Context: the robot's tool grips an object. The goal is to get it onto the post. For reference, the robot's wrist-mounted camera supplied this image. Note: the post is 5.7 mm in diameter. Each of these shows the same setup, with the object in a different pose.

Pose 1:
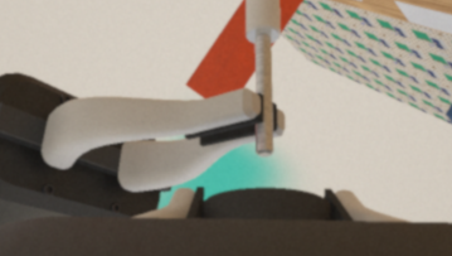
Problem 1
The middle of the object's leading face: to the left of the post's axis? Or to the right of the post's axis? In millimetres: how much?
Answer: 0.0 mm
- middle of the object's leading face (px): [265, 204]
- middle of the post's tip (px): [264, 155]

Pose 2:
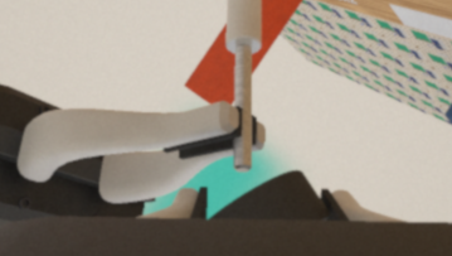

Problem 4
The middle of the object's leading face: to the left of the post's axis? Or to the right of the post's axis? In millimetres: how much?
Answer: right, 1.6 mm
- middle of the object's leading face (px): [247, 204]
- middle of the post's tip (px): [242, 170]

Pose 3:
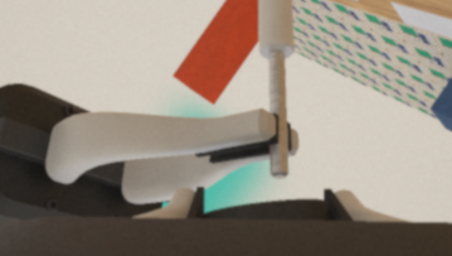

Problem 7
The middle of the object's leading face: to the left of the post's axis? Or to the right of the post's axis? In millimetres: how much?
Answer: left, 5.1 mm
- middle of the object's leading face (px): [263, 208]
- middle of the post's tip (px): [279, 177]
